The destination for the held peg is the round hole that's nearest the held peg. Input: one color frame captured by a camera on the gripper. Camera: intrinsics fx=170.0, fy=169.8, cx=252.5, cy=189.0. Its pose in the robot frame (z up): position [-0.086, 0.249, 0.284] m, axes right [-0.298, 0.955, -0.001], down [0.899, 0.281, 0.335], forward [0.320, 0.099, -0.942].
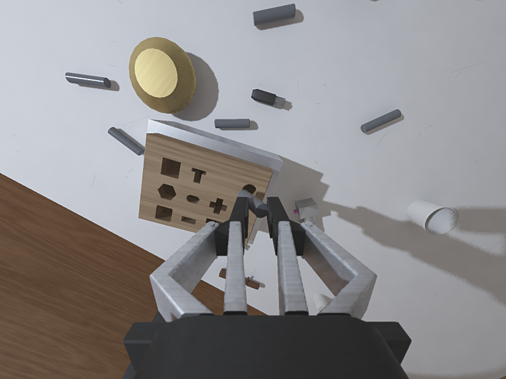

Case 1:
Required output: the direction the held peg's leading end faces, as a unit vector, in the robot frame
[0.19, -0.31, -0.93]
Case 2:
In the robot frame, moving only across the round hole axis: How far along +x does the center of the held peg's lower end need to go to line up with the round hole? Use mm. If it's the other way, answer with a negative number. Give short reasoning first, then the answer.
Move right ≈ 6.7 mm, along [-0.19, 0.98, 0.00]
Move farther from the camera ≈ -0.5 mm, along [0.98, 0.19, 0.00]
x: 6.7 × -0.19 + -0.5 × 0.98 = -1.8 mm
Answer: -1.8
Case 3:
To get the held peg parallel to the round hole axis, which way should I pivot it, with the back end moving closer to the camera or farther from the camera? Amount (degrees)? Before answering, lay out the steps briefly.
Leading end at x=243, y=195
50 mm back along its center line: x=261, y=210
If it were straight, that would be at x=240, y=217
The difference has a component of 6.9 px closer to the camera
At about 1.06 px/mm, that's 6.9 / 1.06 = 6.5 mm
Its back end leans asin(6.5 / 50) = 7° that way, so its leading end points farther from the camera
Answer: farther, 7°
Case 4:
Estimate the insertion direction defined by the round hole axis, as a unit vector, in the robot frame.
[0.00, 0.00, -1.00]
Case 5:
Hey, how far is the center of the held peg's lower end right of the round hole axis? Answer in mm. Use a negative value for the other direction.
-6.7
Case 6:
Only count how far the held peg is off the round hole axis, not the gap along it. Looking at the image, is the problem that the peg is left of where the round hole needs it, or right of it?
It's left of it.
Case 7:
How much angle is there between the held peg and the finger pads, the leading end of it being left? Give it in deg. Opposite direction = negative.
21
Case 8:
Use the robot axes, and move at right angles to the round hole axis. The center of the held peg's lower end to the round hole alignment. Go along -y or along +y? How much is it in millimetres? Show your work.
Move right ≈ 6.7 mm, along [-0.19, 0.98, 0.00]
Move farther from the camera ≈ -0.5 mm, along [0.98, 0.19, 0.00]
y: 6.7 × 0.98 + -0.5 × 0.19 = 6.5 mm
Answer: +y, 6.5 mm
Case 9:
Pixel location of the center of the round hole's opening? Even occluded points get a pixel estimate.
x=249, y=191
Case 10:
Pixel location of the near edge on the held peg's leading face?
x=243, y=190
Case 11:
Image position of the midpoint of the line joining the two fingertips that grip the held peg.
x=257, y=206
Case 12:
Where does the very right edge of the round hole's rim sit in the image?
x=256, y=192
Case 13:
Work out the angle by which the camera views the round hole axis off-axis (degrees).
20°
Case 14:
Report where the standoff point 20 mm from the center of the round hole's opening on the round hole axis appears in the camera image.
x=249, y=197
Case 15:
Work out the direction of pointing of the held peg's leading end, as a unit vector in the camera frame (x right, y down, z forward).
[-0.35, -0.22, 0.91]
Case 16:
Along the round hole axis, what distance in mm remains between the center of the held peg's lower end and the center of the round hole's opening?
Can't tell exactly at this size: about 5 to 26 mm. A closer look would help.
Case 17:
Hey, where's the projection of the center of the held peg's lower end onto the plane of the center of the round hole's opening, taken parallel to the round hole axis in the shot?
x=244, y=191
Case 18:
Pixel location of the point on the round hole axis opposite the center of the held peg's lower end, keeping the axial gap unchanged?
x=249, y=195
